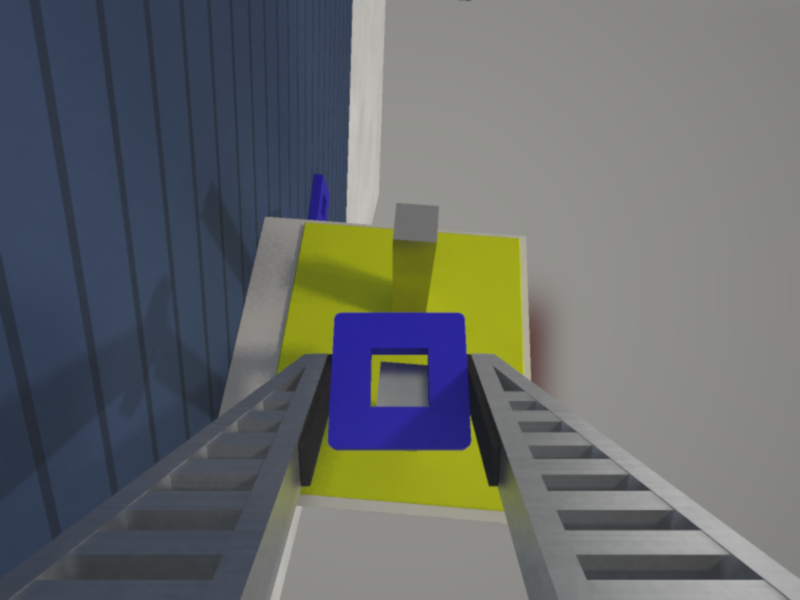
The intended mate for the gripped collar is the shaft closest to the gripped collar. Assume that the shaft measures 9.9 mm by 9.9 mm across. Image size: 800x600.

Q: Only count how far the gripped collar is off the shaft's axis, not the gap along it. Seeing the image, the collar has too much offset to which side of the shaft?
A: The left

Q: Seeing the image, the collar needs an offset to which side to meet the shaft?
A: The right

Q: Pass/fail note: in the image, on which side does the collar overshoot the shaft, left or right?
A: Left

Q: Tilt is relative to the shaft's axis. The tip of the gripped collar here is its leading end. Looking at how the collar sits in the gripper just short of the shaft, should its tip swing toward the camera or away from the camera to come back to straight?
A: Its tip should swing 3° toward the camera.

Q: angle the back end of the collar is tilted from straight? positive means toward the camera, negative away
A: +3°

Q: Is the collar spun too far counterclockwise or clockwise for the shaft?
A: Counterclockwise
